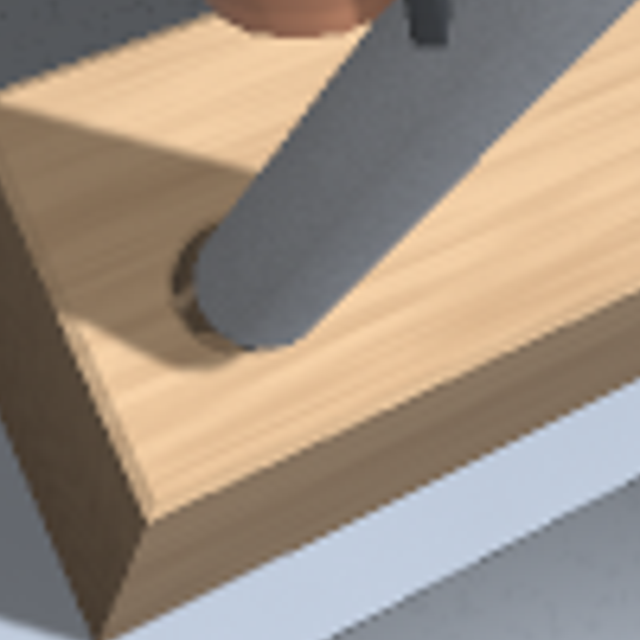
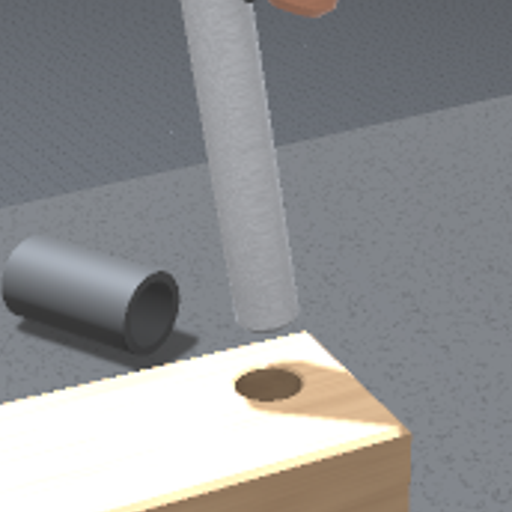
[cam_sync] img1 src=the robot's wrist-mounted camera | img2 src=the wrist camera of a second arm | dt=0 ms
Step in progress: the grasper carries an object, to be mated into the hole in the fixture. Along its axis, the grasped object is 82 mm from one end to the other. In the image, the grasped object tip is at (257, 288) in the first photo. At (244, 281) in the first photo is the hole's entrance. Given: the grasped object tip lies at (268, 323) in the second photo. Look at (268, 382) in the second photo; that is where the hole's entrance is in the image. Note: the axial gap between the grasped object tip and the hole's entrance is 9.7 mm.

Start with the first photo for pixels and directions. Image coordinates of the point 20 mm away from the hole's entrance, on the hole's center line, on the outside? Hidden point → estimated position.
(277, 199)
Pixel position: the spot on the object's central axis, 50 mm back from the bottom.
(471, 40)
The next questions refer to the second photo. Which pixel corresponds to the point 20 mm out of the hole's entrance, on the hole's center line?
(267, 279)
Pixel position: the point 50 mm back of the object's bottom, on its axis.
(224, 49)
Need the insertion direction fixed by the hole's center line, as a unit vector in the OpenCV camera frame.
[-0.04, 0.91, 0.41]
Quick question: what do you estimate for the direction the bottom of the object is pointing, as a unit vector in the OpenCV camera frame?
[0.09, 0.90, 0.42]
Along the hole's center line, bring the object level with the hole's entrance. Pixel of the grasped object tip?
(269, 371)
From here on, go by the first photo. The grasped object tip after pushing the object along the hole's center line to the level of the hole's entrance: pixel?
(242, 324)
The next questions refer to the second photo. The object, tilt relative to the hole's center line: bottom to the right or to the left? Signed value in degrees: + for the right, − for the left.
8
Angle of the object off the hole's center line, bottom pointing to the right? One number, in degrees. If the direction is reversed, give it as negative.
8
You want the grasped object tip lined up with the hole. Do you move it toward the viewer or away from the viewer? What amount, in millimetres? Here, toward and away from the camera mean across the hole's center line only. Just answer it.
Toward, 3.7 mm
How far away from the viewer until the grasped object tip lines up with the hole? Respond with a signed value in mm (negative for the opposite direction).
-3.7
